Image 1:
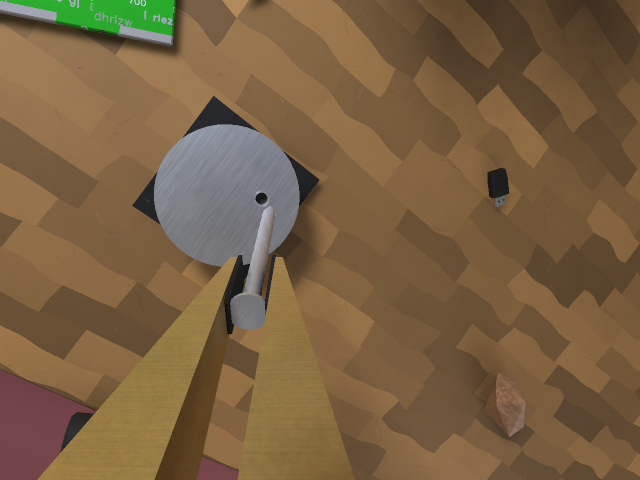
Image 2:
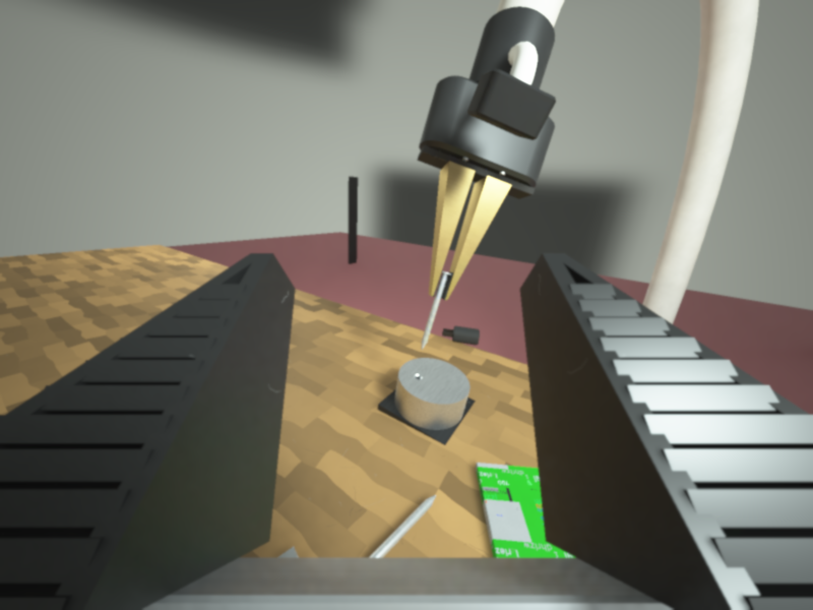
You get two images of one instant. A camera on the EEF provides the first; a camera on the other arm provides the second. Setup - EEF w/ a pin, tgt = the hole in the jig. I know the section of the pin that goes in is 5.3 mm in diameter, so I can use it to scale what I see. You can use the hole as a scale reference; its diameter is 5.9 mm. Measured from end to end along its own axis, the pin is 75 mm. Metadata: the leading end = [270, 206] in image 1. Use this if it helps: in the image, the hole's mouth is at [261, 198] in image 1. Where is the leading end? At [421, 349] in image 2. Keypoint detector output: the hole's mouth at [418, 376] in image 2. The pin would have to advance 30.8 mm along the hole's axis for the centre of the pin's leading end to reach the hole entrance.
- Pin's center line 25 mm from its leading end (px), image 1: [265, 232]
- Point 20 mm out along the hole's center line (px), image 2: [421, 359]
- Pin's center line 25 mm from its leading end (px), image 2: [429, 324]
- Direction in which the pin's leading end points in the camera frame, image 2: [-0.29, 0.95, 0.09]
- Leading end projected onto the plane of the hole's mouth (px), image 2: [416, 376]
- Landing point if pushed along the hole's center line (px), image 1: [264, 199]
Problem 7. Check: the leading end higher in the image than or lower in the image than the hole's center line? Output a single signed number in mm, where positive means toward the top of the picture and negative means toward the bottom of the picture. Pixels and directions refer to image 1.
-0.2
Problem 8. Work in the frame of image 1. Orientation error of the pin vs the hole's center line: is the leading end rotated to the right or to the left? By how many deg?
10° right
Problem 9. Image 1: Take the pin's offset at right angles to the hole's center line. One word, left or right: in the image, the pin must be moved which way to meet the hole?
left
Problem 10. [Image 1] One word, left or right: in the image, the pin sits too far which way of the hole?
right
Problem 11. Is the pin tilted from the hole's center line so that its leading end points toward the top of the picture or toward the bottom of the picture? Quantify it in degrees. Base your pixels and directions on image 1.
15° up
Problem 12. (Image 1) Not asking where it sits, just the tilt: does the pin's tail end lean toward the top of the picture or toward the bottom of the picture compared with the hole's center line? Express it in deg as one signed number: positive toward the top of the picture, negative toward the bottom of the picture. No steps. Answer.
-15
